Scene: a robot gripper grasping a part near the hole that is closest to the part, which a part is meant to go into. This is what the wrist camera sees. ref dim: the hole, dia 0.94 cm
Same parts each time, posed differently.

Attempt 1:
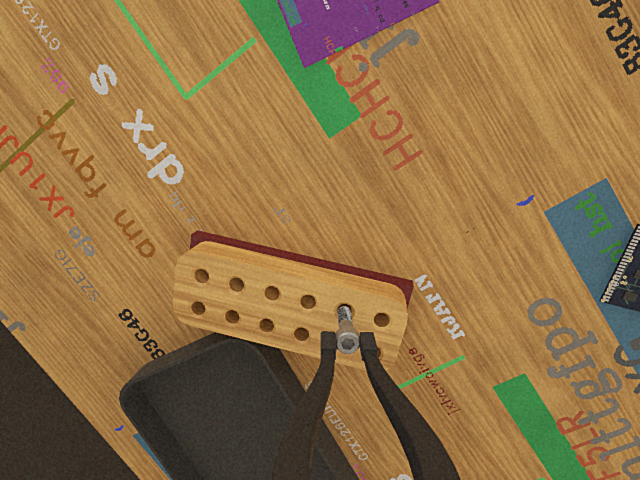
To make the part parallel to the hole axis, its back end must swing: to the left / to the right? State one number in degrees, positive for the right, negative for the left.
-8

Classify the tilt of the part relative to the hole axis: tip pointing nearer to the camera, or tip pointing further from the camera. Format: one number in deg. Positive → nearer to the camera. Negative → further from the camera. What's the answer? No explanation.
-2

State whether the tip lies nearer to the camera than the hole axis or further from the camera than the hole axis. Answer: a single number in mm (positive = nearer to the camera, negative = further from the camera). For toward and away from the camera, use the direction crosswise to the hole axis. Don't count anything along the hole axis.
+1.4
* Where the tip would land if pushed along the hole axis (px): [344, 310]
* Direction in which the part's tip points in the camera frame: [0.00, -0.29, 0.96]

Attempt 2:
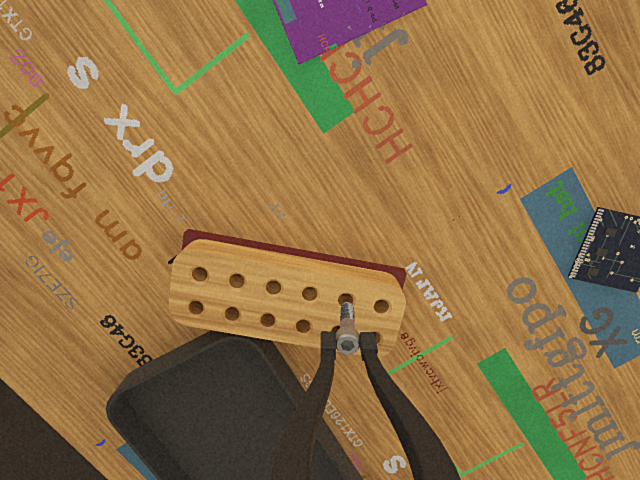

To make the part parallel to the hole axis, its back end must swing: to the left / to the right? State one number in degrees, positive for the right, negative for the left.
+4

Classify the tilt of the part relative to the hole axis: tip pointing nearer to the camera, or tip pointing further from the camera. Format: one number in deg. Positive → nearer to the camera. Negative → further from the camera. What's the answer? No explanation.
+6

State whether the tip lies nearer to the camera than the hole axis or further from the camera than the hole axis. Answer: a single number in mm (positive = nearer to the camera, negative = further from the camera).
+1.6

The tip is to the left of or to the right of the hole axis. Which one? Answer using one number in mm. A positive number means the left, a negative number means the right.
-0.3
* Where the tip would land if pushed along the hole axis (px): [346, 298]
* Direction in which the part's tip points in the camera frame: [0.06, -0.39, 0.92]

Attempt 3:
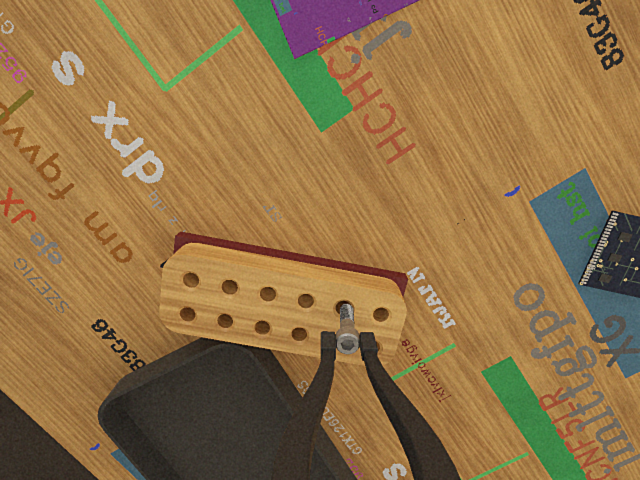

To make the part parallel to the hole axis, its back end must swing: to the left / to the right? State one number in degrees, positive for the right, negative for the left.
+2

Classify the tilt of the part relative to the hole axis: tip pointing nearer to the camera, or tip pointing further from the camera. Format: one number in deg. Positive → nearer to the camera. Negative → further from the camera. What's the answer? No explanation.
+2

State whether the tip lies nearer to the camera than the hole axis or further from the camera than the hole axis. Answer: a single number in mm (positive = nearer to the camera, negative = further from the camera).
-0.2

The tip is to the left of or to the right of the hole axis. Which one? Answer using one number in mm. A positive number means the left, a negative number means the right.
-1.7
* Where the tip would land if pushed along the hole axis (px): [346, 309]
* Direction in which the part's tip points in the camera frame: [0.05, -0.35, 0.94]

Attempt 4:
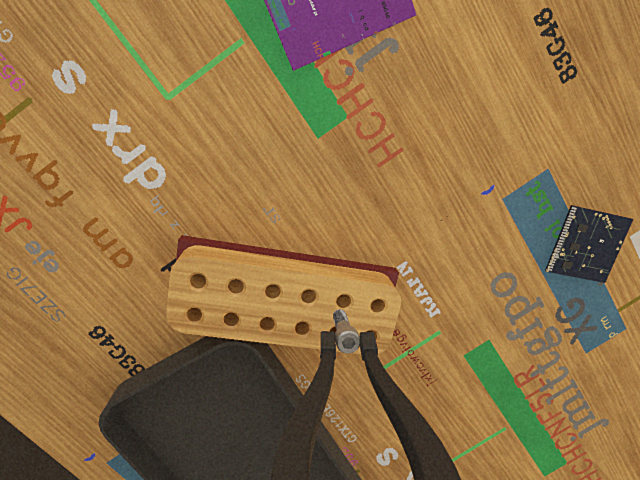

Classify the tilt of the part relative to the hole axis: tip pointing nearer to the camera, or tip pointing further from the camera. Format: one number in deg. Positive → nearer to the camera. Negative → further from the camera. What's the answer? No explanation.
-4

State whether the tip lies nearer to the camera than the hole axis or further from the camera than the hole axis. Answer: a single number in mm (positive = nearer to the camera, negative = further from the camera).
+1.8

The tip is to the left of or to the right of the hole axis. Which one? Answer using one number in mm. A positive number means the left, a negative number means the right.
+5.0
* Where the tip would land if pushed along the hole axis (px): [335, 302]
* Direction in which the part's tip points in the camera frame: [-0.09, -0.22, 0.97]
